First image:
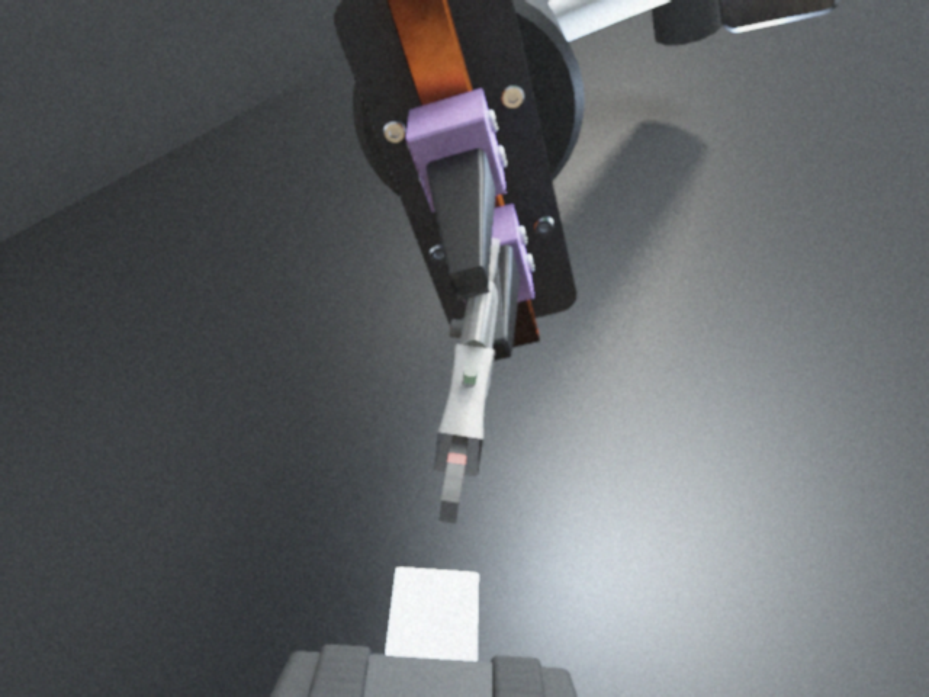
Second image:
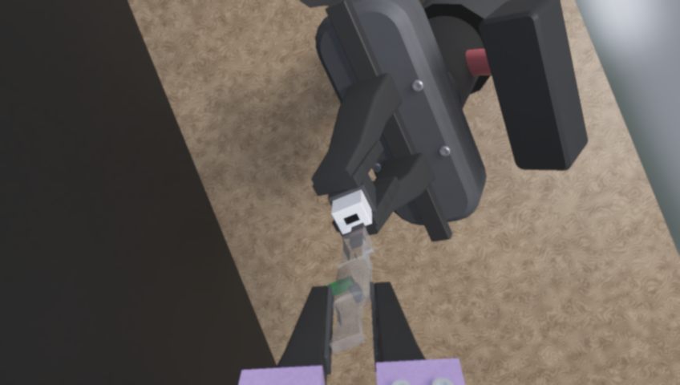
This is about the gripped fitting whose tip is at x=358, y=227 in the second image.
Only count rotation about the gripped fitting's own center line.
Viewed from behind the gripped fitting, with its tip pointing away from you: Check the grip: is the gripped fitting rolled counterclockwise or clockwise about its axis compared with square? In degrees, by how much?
Counterclockwise, 21 degrees
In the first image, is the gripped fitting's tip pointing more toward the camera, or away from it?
Toward
